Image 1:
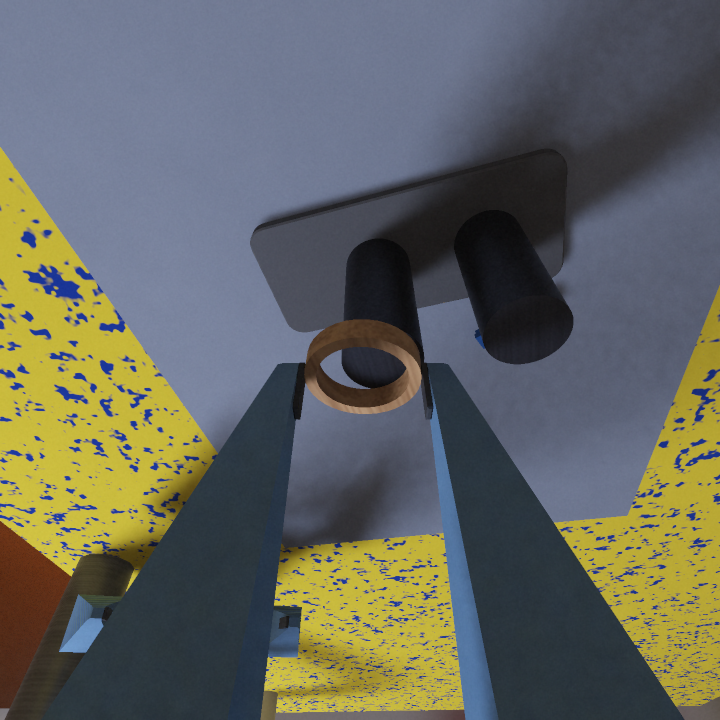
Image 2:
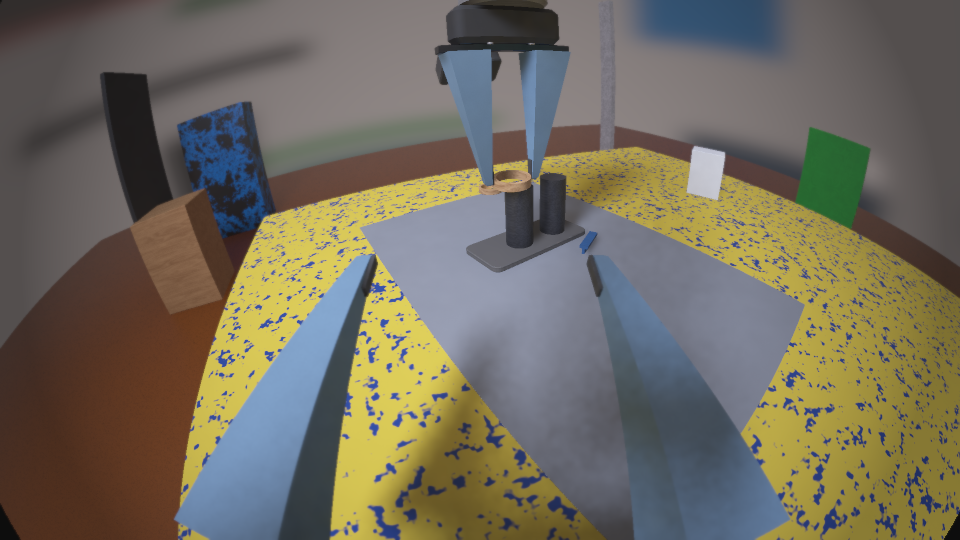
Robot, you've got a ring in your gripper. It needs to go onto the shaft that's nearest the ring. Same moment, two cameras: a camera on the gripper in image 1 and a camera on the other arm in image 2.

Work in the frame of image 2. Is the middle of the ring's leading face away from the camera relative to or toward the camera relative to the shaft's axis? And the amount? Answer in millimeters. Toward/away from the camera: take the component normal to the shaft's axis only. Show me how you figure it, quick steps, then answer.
Image 2: leading end at (511, 184), shaft at (518, 185)
Image 1: leading end at (363, 360), shaft at (382, 360)
Let g be the gap along the axis, d the offset away from image 2's camera, and s the offset to the right in image 2
s ≈ -6.0 mm
In image 2 it looks 1.3 mm out along the axis: 0.95 g + 0.3 d = 1.3
In image 1 it looks -0.3 mm out along the axis: 0.67 g - 0.65 d + 0.35 s = -0.3
Solving: g = 1.7 mm, d = -1.0 mm
Answer: toward, 1.0 mm
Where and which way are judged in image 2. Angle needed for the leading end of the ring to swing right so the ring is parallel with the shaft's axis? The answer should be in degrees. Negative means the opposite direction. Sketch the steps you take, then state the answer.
Leading end at (511, 184)
10 mm back along its center line: (511, 173)
If it were straight, that would be at (511, 173)
The difference has a component of 0.0 px right
At about 1.18 px/mm, that's 0.0 / 1.18 = 0.0 mm
Its back end leans asin(0.0 / 10) = 0° that way
Answer: 0
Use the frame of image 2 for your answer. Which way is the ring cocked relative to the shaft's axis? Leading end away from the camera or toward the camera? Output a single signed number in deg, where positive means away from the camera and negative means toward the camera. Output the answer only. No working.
5
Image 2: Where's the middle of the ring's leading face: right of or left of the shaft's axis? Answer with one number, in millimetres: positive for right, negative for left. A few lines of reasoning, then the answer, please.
Leading end at (511, 184), shaft at (518, 185)
Gap along the axis ≈ 1.7 mm
Pushed straight on, it lands at (511, 186)
Its miss has a component of 6.9 px left
Scale that way ≈ 1.16 px/mm
Offset = 6.9 / 1.16 = 5.9 mm
Answer: -5.9
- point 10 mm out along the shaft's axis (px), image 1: (383, 384)
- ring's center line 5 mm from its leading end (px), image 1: (362, 373)
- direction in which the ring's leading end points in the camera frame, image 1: [0.04, -0.73, 0.68]
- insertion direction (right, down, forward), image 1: [0.00, -0.67, 0.74]
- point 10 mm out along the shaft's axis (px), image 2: (518, 174)
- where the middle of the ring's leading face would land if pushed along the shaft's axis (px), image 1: (363, 356)
